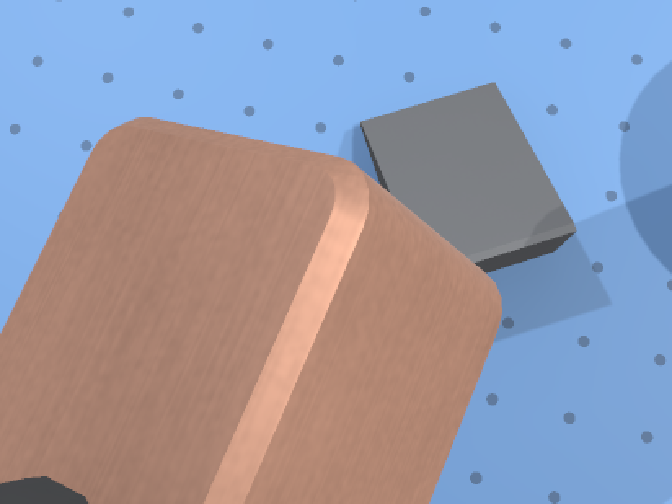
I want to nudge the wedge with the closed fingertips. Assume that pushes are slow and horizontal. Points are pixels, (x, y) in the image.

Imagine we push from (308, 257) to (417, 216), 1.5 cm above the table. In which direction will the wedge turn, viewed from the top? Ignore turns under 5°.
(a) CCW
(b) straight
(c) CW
b
